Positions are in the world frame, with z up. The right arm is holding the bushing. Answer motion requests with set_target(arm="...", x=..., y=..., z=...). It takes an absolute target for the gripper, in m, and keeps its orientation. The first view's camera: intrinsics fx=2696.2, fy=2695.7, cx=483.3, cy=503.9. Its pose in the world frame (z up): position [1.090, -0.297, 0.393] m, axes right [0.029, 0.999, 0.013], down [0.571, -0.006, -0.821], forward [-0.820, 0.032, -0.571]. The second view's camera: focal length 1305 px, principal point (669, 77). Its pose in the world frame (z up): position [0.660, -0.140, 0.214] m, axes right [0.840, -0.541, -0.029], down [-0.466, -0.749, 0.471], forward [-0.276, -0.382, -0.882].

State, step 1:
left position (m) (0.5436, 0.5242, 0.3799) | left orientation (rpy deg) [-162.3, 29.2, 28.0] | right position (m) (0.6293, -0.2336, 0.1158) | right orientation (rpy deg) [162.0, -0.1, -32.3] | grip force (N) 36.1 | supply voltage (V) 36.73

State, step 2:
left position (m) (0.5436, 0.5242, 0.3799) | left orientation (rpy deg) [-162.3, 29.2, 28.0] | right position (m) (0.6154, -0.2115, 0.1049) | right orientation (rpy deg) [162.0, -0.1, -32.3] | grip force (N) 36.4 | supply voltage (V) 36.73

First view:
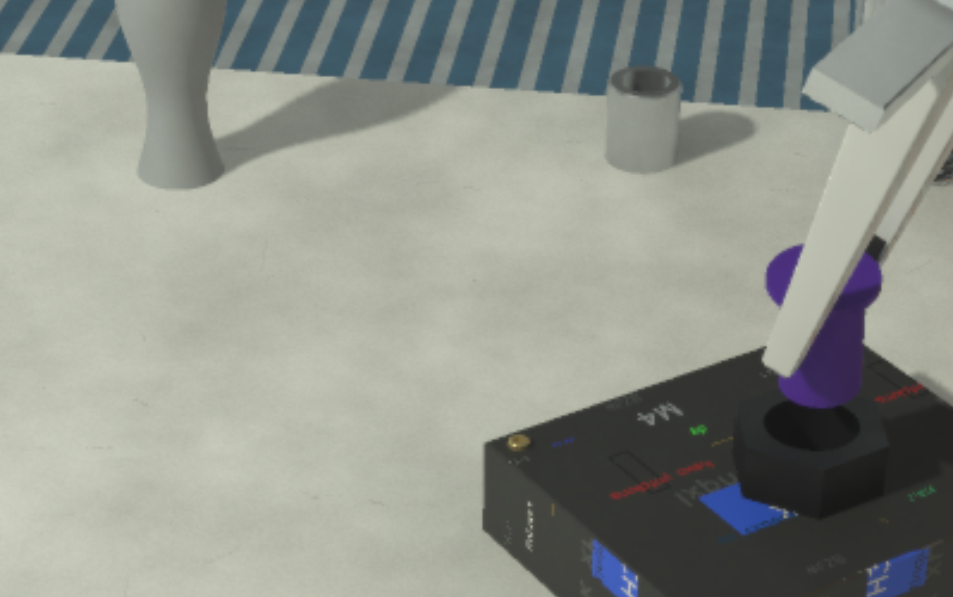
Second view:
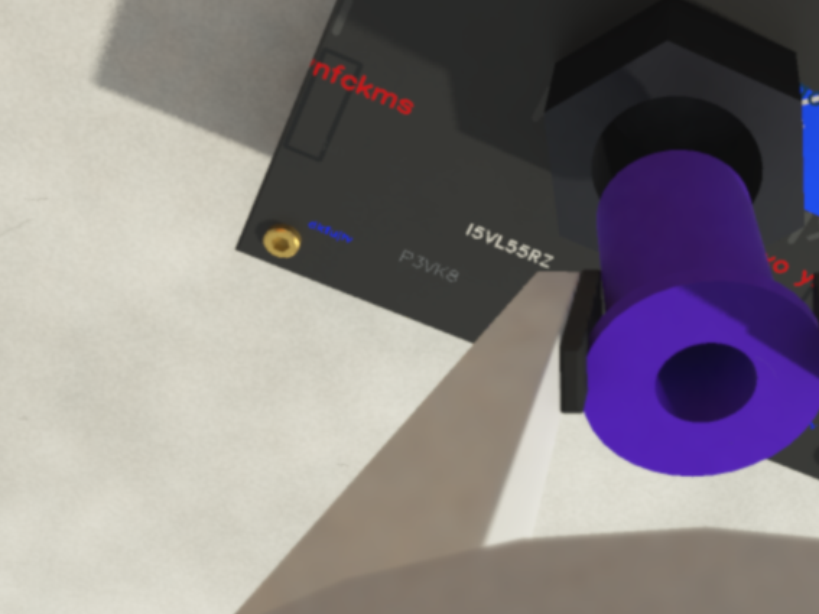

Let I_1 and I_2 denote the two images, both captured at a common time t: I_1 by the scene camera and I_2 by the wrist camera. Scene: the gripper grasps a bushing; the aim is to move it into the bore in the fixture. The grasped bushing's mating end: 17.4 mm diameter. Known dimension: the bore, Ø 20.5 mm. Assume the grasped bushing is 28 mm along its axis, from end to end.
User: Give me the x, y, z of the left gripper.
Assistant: (0.5436, 0.5242, 0.3799)
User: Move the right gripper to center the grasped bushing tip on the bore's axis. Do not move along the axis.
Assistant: set_target(arm="right", x=0.6150, y=-0.2123, z=0.1049)
